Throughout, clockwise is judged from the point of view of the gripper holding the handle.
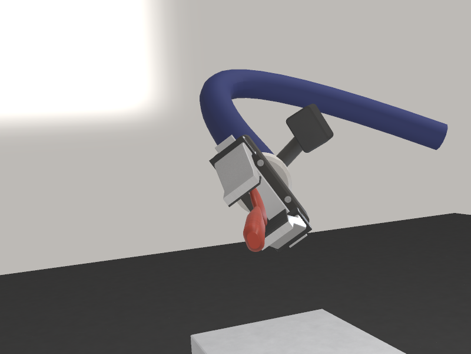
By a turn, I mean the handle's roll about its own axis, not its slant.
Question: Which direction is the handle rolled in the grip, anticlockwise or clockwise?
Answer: Anticlockwise
